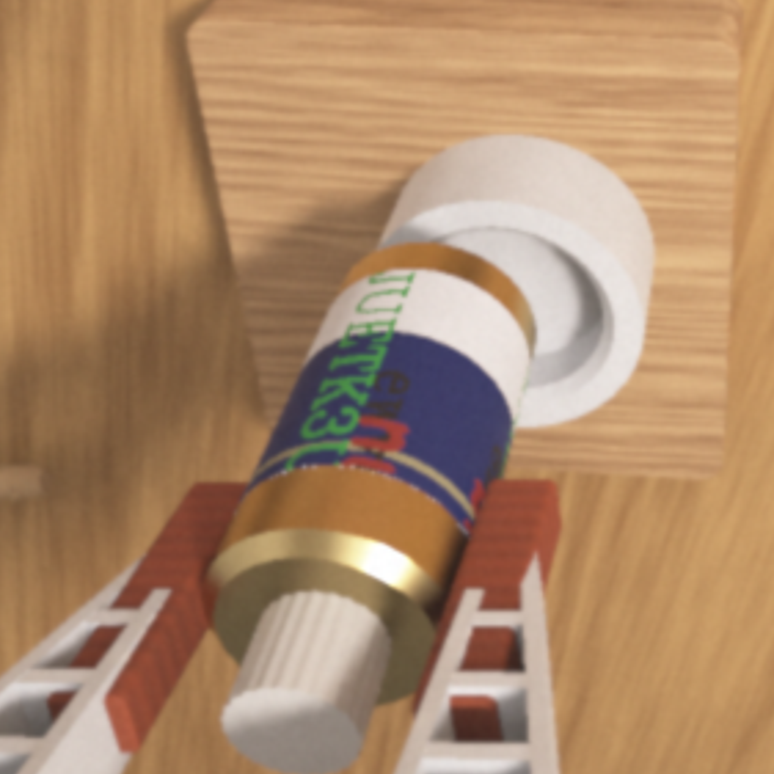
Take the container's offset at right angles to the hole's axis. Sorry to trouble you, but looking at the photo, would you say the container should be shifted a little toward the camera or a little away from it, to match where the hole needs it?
away
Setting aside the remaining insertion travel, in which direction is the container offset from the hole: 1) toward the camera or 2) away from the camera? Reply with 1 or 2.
1
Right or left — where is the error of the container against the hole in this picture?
Left
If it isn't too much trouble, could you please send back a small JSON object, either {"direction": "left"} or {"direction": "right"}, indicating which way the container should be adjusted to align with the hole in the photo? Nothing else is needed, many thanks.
{"direction": "right"}
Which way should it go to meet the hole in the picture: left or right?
Right
